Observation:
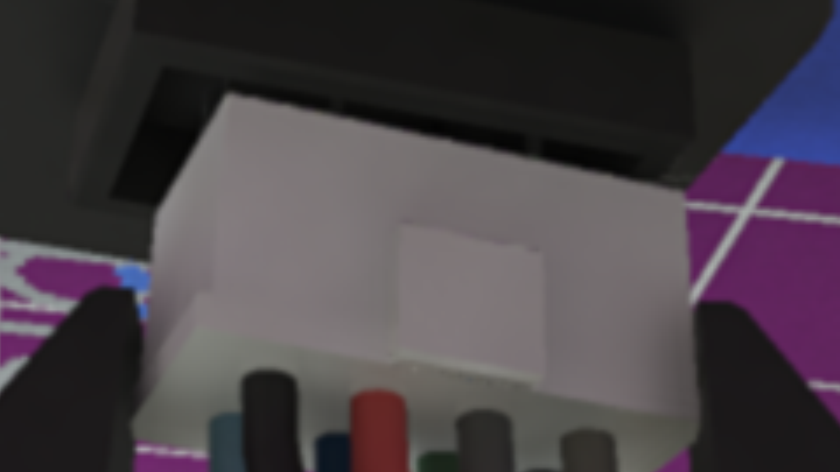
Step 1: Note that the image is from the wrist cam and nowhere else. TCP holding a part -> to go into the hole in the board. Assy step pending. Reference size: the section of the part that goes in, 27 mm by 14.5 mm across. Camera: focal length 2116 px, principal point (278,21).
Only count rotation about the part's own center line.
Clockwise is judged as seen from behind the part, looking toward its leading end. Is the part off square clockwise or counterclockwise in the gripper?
clockwise

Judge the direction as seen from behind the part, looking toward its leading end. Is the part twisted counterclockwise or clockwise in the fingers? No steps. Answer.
clockwise

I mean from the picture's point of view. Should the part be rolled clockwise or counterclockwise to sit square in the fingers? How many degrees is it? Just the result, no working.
counterclockwise, 21°

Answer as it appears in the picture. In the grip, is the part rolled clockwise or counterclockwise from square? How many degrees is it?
clockwise, 21°
